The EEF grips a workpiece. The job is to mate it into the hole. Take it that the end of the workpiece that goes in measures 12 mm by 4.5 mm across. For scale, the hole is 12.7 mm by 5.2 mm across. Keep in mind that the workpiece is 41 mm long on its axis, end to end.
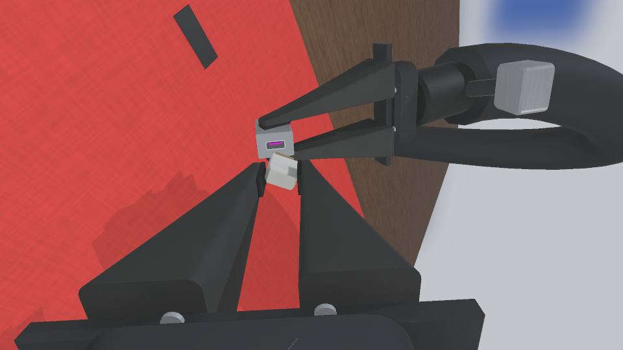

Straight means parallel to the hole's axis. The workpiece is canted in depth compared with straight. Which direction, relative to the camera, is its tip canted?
Away from the camera

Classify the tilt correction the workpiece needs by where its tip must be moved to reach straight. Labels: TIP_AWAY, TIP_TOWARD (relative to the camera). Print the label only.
TIP_TOWARD

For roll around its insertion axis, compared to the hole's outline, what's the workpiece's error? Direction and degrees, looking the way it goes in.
Clockwise 23°

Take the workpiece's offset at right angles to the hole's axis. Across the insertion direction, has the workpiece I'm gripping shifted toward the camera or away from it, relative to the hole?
It has shifted toward the camera.

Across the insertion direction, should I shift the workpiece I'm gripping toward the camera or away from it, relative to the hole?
I should shift it away from the camera.

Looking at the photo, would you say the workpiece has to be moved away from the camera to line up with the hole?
Yes

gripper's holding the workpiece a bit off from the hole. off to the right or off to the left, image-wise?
to the right

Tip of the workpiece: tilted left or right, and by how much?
Right by 6°

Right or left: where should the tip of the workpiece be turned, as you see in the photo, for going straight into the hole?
left

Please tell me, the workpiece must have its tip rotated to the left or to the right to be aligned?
To the left.

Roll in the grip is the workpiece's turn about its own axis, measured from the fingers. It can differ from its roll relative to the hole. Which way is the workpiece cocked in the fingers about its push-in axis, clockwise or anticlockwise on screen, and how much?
clockwise, 23°

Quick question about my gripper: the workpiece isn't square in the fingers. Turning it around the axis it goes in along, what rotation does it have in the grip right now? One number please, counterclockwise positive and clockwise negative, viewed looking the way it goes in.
-23°
